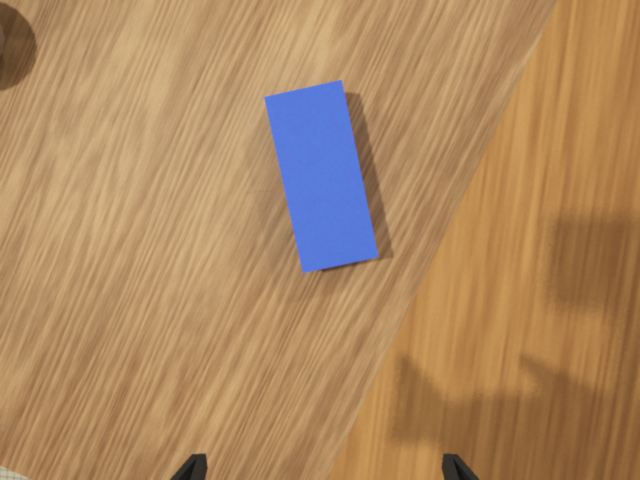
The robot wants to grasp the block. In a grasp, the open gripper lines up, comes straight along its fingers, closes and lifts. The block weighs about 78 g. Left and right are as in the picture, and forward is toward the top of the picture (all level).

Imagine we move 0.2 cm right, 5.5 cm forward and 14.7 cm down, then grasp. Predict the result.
It's held firmly, and lifts cleanly.

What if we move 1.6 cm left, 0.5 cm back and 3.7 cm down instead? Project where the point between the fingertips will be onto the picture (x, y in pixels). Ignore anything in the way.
(271, 412)

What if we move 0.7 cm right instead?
(352, 461)

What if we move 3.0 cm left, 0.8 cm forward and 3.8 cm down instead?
(227, 369)

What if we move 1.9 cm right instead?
(406, 461)

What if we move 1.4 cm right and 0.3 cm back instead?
(385, 474)

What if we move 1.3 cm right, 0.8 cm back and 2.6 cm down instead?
(371, 440)

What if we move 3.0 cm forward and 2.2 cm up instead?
(324, 367)

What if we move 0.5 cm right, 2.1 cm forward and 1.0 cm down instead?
(345, 358)
